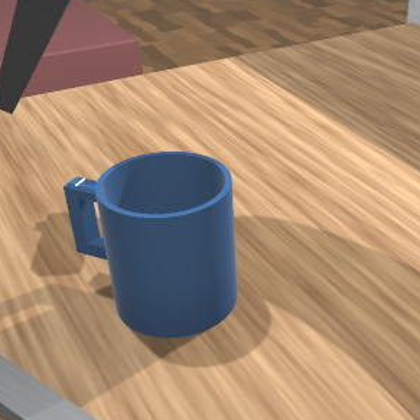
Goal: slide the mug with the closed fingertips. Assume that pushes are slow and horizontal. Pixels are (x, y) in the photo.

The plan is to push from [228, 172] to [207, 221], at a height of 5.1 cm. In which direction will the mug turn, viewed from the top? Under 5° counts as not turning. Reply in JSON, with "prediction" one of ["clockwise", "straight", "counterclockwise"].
{"prediction": "clockwise"}
